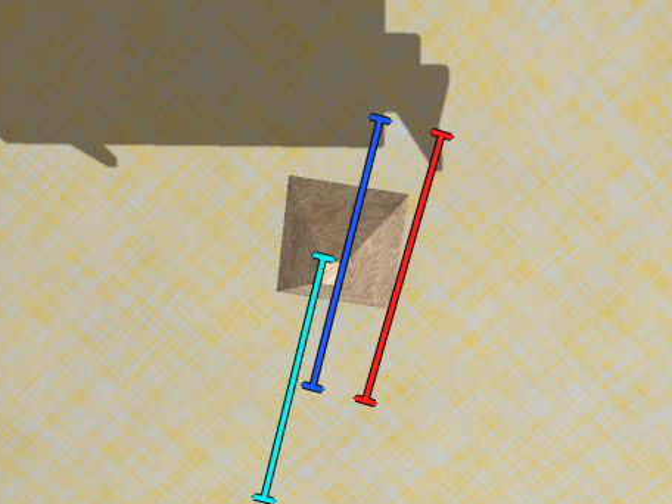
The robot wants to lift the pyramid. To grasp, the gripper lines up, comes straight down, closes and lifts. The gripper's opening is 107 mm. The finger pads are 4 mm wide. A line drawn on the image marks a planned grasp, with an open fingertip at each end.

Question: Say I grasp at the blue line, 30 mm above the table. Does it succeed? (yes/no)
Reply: yes
